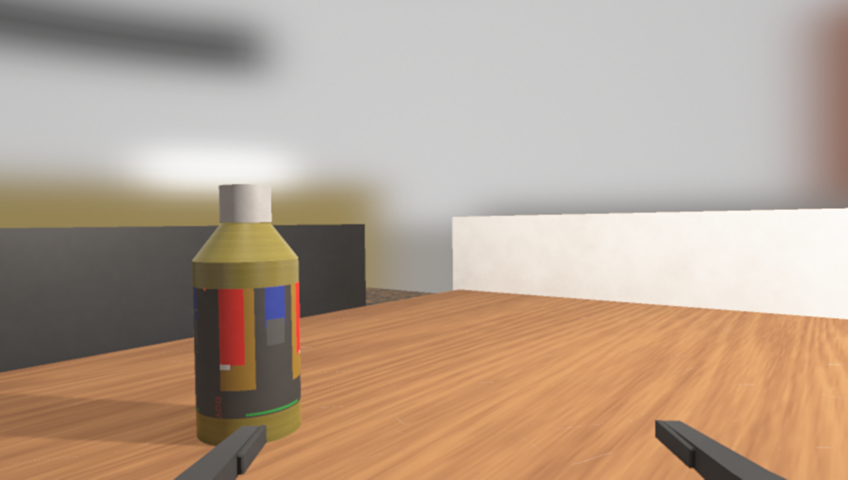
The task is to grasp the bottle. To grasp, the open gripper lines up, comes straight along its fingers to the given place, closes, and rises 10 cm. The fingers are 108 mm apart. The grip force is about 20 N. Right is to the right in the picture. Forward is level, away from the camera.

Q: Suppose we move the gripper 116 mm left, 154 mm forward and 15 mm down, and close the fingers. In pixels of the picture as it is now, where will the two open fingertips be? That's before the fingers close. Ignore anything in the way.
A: [139, 356] and [331, 354]

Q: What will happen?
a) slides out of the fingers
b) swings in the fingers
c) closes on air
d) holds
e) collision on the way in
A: d

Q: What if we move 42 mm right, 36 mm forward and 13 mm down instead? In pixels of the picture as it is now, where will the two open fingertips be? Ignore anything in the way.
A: [419, 429] and [732, 425]

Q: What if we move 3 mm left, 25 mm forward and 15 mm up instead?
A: [278, 359] and [612, 355]

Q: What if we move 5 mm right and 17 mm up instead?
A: [285, 372] and [673, 366]

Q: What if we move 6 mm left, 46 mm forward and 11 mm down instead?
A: [288, 413] and [584, 409]
